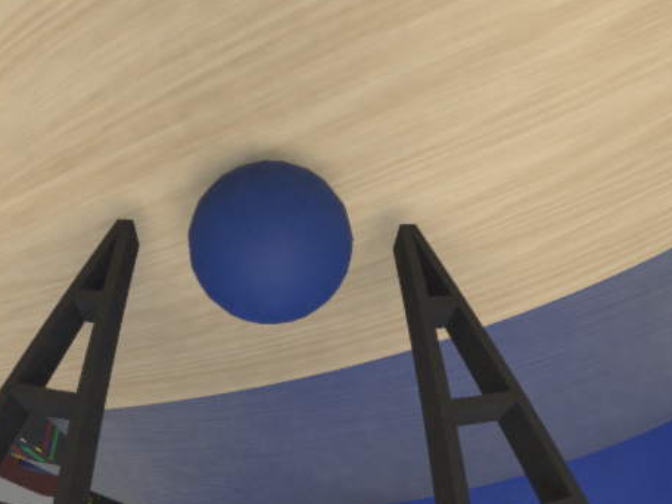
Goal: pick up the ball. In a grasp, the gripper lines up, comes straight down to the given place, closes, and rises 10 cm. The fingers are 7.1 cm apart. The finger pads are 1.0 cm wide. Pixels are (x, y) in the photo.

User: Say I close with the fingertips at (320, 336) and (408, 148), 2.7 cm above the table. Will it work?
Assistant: No.
